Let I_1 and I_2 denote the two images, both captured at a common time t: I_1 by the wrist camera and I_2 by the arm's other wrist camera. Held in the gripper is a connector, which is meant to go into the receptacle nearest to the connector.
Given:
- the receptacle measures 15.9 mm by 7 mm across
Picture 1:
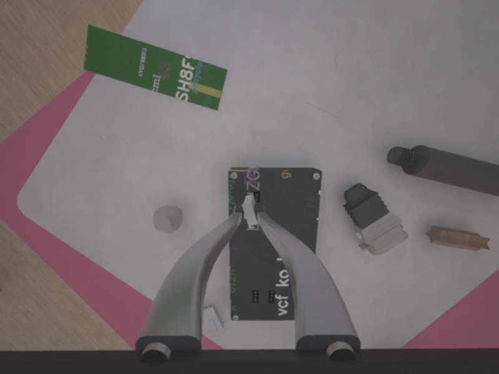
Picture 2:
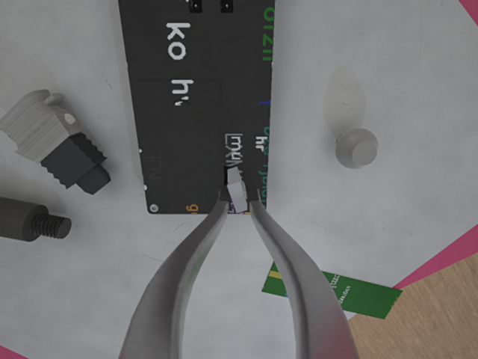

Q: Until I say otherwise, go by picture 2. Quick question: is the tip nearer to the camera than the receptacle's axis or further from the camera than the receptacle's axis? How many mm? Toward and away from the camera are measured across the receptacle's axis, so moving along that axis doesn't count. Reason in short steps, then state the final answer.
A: Picture 2: tip at (235, 178), receptacle at (229, 177)
Picture 1: tip at (251, 203), receptacle at (256, 200)
Let g be the gap along the axis, d the offset away from picture 2's camera, and s the offset to the right in picture 2
s ≈ 4.5 mm
In picture 2 it looks 0.6 mm out along the axis: 0.35 g + 0.94 d - 0.03 s = 0.6
In picture 1 it looks 2.1 mm out along the axis: 0.27 g - 0.94 d - 0.2 s = 2.1
Solving: g = 6.0 mm, d = -1.5 mm
Answer: Nearer, 1.5 mm
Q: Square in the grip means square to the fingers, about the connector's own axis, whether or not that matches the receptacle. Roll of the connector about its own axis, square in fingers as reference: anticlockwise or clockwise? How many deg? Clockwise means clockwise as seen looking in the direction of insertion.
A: Anticlockwise, 17°
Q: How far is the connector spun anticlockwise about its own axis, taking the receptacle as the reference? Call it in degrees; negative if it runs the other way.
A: 17
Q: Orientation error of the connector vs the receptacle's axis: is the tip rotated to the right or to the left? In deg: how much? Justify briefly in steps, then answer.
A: Tip at (235, 178)
20 mm back along its center line: (237, 191)
If it were straight, that would be at (235, 191)
The difference has a component of 1.9 px to the right
At about 1.75 px/mm, that's 1.9 / 1.75 = 1.1 mm
Its rear end leans asin(1.1 / 20) = 3° that way, so its tip points to the left
Answer: Left, 3°
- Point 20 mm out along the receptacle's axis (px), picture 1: (257, 206)
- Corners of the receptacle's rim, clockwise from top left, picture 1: (253, 191), (260, 191), (260, 208), (252, 208)
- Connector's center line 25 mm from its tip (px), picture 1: (250, 212)
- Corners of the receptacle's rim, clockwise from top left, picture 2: (223, 165), (234, 165), (234, 188), (224, 188)
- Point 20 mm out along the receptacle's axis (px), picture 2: (227, 189)
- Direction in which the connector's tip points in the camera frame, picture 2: [-0.06, -0.35, 0.93]
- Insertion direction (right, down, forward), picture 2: [0.00, -0.36, 0.93]
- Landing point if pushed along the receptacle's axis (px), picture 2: (235, 175)
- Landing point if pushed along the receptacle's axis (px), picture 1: (251, 201)
